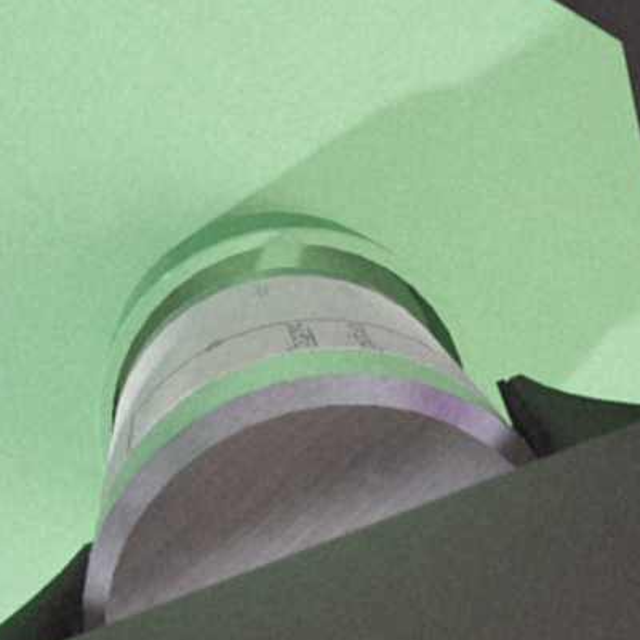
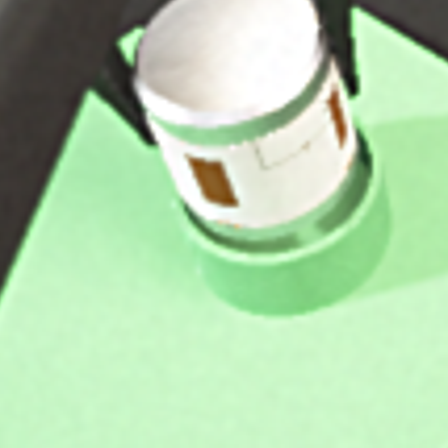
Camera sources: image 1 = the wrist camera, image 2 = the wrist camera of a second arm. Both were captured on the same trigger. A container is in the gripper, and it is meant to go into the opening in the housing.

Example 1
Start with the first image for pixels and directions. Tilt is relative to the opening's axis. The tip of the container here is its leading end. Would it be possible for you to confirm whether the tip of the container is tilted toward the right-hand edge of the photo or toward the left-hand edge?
It is tilted toward the right-hand edge.
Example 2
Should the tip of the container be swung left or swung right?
It should be swung left.
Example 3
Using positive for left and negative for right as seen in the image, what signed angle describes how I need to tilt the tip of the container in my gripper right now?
2°
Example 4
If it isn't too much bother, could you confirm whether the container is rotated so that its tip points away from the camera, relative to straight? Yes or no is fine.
No
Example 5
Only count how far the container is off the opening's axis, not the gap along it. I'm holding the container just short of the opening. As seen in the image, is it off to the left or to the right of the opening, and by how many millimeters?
To the left, 1.1 mm
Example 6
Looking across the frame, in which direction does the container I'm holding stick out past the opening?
To the left.
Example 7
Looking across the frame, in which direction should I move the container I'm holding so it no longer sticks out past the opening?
To the right.
